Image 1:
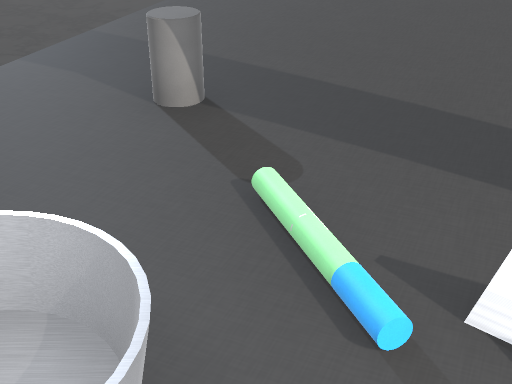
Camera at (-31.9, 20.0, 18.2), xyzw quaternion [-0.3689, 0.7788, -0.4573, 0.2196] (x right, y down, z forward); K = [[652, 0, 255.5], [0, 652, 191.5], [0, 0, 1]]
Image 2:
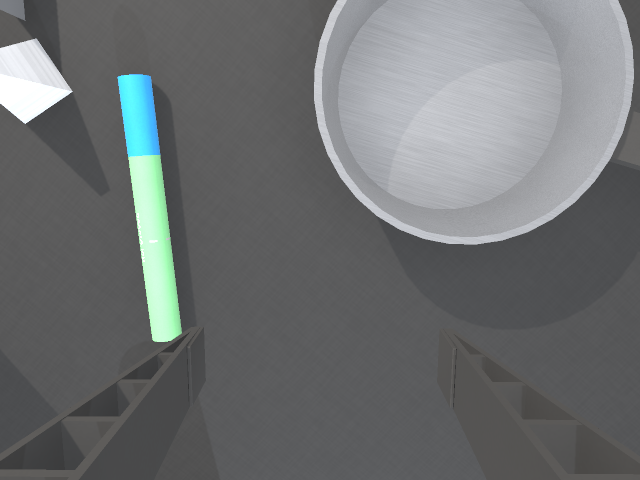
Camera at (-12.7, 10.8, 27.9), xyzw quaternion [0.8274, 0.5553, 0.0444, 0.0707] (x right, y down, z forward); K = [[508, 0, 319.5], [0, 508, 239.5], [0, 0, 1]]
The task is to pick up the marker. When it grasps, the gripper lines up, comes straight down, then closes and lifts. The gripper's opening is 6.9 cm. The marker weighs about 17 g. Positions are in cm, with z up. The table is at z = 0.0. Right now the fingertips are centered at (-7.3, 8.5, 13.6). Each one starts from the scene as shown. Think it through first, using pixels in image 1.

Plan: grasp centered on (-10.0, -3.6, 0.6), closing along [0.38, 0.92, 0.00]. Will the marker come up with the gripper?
Open fingertips: (278, 200) and (393, 182)
Their height above the table: 0.6 cm
Way in: a finger hits the marker at (273, 177).
Answer: No.

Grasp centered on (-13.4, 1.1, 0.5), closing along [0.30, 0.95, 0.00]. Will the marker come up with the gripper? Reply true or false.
Open fingertips: (253, 264) and (381, 234)
Their height above the table: 0.5 cm
Way in: clear.
The fingers overlap it by 1.1 cm from their tips.
Width at the pads: 1.5 cm
Once gripped, the pads press on it head-on.
Weight: about 17 g
Center of mass: (318, 243), 0.1 cm horizontally from the middle of where it's gripped
The pads can hold that.
Answer: true

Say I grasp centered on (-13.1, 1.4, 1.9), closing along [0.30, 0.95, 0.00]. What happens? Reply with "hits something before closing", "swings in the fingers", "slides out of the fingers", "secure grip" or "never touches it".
Open fingertips: (244, 239) and (375, 210)
Their height above the table: 1.9 cm
Way in: clear.
Between the pads: nothing. They close 0.3 cm short of it.
Answer: never touches it

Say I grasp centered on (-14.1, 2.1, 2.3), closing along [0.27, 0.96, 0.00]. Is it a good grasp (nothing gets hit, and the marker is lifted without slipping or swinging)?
Open fingertips: (245, 248) and (380, 215)
Their height above the table: 2.3 cm
Way in: clear.
Between the pads: nothing. They close 0.6 cm short of it.
Answer: No
